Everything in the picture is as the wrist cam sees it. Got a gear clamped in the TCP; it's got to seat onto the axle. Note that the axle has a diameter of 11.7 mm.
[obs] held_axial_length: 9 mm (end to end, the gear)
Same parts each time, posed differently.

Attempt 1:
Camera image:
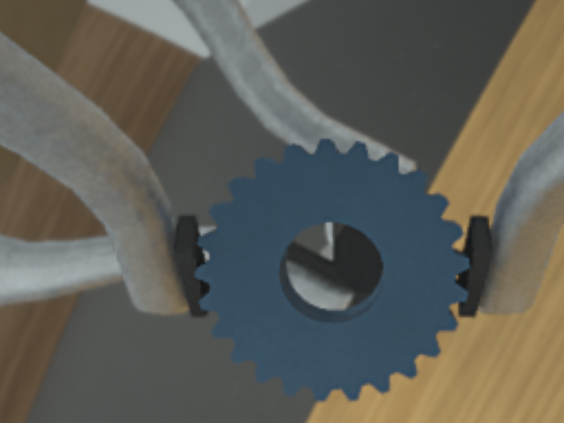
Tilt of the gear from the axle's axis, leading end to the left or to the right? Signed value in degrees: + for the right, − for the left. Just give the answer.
2

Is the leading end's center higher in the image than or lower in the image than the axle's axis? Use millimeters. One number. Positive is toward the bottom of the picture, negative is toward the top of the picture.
-0.1

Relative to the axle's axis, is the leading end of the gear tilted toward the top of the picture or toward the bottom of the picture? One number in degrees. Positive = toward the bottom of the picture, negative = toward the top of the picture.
-1

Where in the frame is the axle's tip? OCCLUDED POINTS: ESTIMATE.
(374,255)

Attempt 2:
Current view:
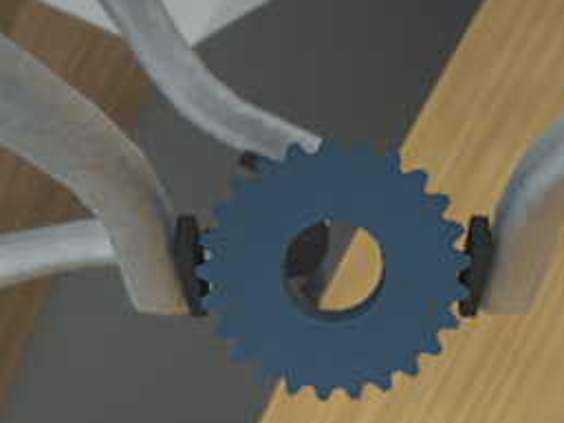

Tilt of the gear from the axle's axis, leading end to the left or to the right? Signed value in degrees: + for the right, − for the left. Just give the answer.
2

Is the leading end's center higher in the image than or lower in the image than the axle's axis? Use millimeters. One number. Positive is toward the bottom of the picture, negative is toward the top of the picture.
2.3

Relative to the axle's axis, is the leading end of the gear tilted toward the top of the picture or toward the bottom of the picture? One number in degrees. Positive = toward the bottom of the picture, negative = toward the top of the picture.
0

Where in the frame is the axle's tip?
(286,238)

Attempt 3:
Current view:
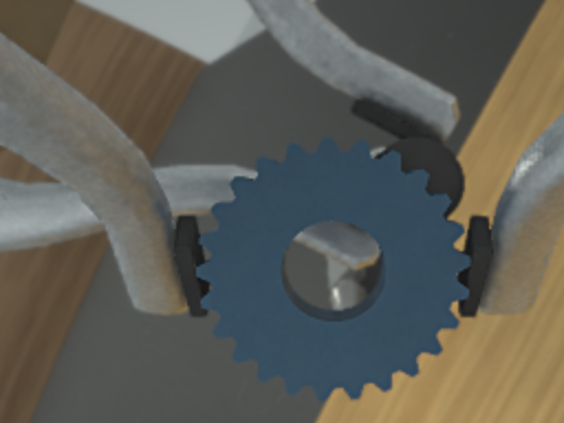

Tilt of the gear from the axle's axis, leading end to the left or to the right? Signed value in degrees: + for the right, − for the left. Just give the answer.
0

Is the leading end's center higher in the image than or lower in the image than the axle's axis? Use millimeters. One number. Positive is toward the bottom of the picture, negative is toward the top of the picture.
10.6

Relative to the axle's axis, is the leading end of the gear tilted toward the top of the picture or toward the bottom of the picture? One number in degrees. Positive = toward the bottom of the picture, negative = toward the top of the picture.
-1

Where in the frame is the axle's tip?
(417,182)

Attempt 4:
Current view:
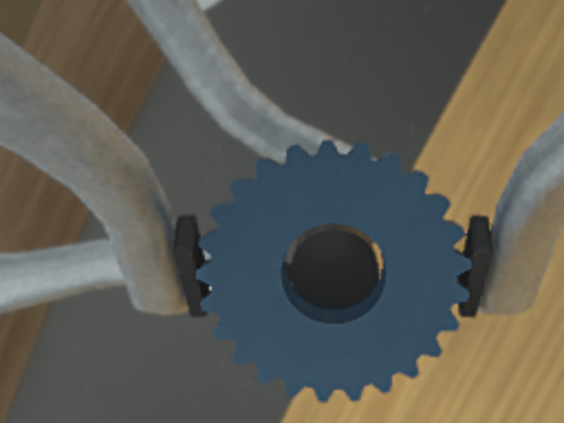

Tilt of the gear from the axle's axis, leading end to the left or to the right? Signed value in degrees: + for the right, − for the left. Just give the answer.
0

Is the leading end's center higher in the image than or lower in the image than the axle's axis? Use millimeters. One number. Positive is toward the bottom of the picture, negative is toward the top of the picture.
-2.1

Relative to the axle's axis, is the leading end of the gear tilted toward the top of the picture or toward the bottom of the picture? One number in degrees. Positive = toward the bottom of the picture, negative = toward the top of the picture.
2

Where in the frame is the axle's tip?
(334,272)

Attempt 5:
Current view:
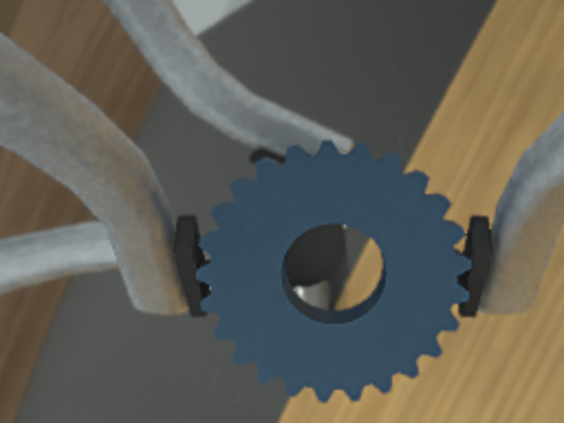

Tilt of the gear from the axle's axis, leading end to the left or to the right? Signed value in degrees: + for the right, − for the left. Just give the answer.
0

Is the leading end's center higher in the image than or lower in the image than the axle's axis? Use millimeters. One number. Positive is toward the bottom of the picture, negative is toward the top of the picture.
2.1

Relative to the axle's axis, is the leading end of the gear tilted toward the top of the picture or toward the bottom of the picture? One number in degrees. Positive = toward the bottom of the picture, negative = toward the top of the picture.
0

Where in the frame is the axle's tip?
(299,244)

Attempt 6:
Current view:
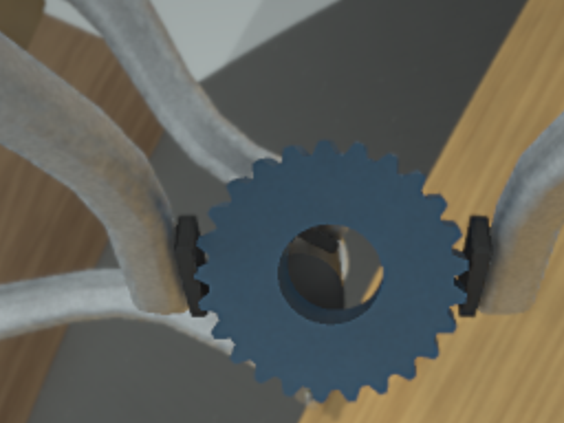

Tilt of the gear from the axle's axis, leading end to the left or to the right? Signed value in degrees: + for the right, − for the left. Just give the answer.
4

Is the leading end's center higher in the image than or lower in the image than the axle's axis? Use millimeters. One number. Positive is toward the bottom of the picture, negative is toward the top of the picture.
-4.6

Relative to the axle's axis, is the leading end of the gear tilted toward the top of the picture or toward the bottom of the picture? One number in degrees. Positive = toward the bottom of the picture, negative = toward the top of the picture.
-3

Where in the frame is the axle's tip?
(298,298)
